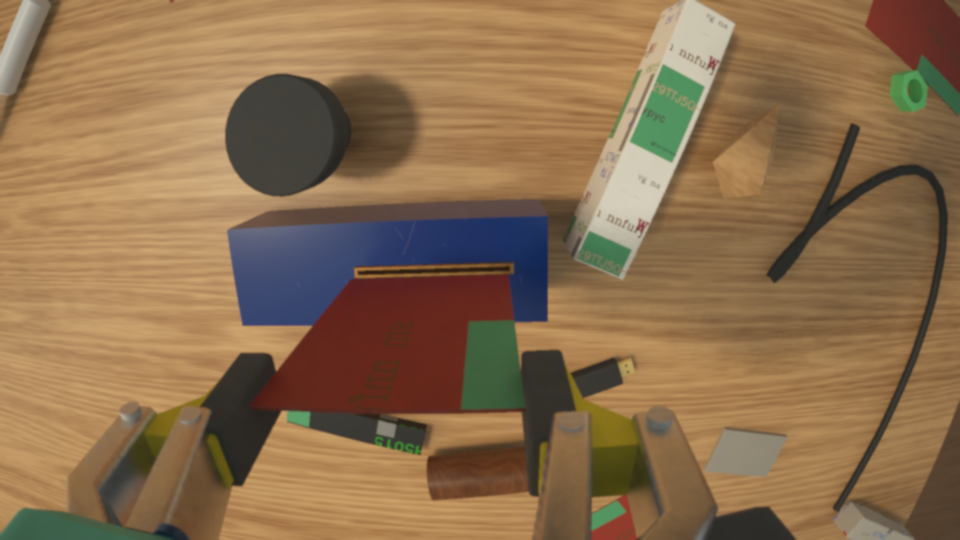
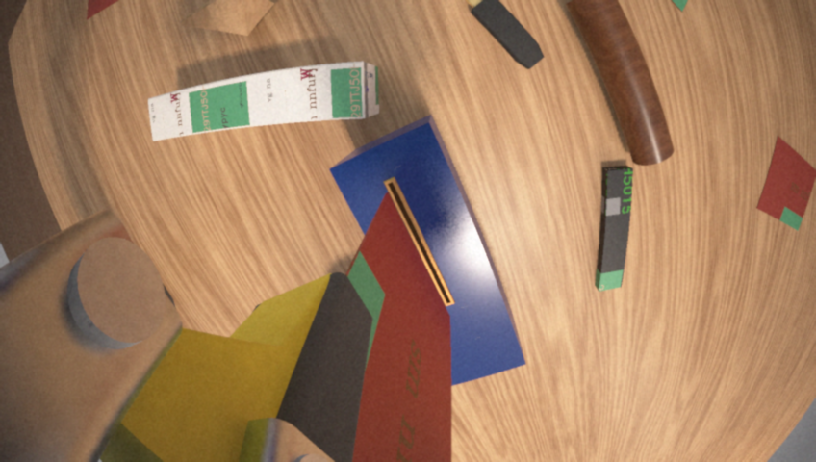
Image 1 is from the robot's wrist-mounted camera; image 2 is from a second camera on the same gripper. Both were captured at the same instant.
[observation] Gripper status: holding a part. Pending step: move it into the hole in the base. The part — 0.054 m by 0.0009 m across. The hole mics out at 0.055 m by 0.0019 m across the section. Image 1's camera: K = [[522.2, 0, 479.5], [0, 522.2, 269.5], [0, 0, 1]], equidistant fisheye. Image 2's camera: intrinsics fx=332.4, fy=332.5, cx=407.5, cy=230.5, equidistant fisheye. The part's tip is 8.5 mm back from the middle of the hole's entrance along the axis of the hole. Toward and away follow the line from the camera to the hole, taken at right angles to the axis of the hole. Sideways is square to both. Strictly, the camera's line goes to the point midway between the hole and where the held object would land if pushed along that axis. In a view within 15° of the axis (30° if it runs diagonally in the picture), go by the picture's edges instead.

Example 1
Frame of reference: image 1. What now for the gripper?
It's lined up and straight, so slide it straight in.
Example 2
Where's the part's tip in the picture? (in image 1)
(428, 277)
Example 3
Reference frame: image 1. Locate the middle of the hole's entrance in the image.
(432, 270)
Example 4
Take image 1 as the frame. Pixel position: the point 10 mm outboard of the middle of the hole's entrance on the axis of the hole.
(429, 279)
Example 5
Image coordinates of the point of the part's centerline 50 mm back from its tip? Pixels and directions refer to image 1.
(407, 336)
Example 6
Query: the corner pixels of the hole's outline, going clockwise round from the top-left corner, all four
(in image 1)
(358, 270), (508, 266), (508, 271), (358, 275)
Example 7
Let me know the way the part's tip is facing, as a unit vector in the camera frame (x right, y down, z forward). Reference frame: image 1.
[0.01, -0.28, 0.96]
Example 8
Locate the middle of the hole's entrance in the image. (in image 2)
(422, 248)
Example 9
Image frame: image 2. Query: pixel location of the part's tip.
(421, 260)
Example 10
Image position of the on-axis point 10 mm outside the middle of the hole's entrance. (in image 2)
(420, 261)
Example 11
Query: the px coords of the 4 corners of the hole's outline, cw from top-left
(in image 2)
(388, 185), (392, 183), (451, 301), (446, 303)
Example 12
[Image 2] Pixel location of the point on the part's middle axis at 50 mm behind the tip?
(408, 365)
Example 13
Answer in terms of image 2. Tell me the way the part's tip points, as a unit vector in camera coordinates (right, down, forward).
[0.09, -0.40, 0.91]
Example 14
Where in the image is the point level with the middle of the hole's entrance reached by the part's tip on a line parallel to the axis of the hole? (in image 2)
(422, 249)
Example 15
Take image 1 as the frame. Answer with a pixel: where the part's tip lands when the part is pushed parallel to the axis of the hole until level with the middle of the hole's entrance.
(431, 270)
